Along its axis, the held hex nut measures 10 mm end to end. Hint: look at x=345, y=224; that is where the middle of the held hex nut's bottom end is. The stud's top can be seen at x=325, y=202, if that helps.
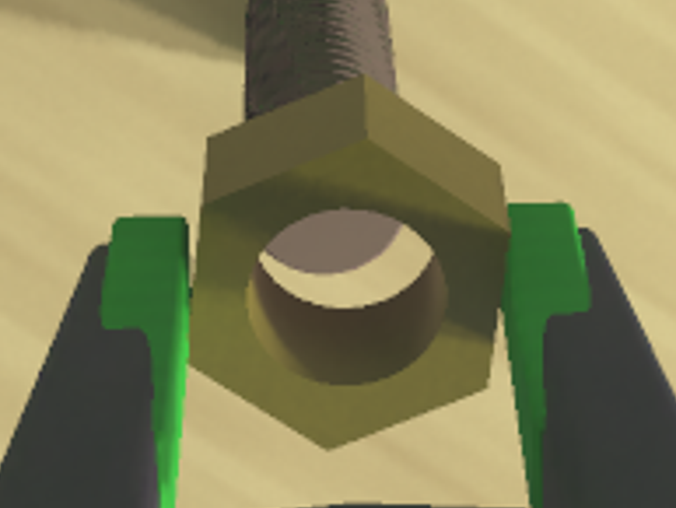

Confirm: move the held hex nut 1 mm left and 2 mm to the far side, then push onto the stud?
Yes. It's already straight, so go ahead.

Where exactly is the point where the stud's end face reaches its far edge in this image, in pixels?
x=329, y=276

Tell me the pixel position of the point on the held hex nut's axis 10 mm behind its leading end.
x=347, y=297

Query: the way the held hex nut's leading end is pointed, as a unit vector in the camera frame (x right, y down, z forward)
[-0.05, -0.36, 0.93]

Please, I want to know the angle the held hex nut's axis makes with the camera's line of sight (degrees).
27

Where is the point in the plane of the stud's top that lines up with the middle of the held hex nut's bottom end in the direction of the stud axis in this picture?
x=342, y=175

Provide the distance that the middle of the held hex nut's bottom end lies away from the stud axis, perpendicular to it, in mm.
2
